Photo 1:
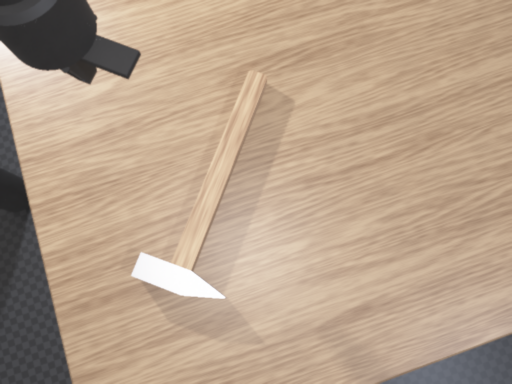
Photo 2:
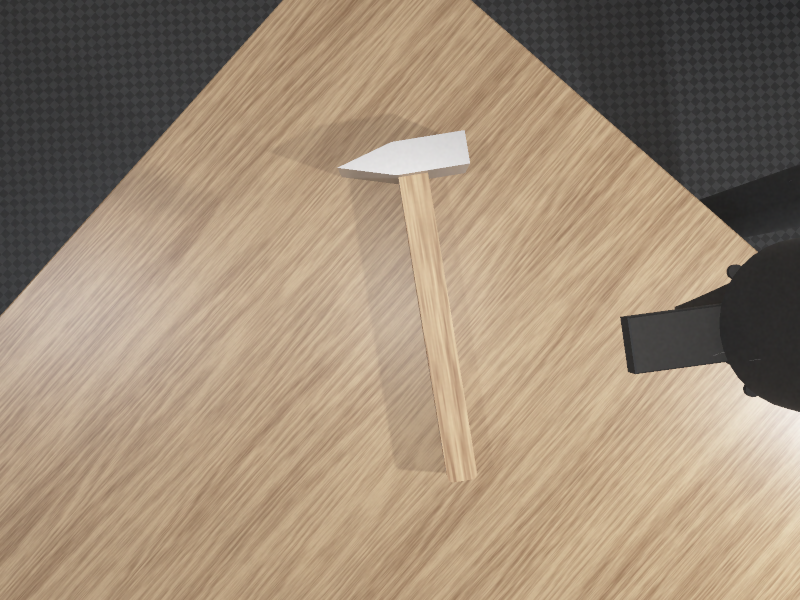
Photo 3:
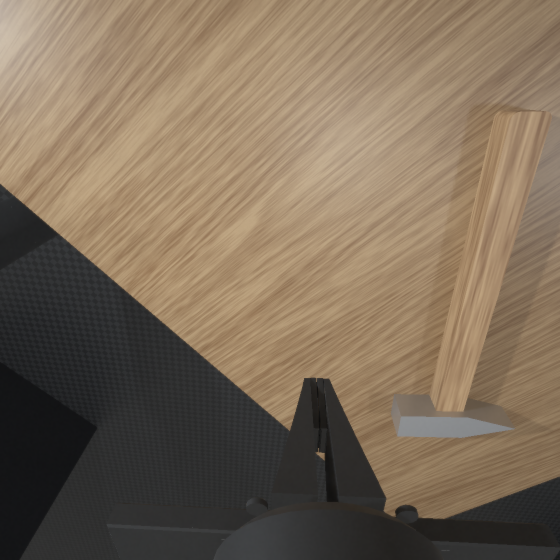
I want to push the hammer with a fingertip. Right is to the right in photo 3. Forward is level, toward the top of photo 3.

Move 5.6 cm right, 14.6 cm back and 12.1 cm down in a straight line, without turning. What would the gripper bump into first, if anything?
The table
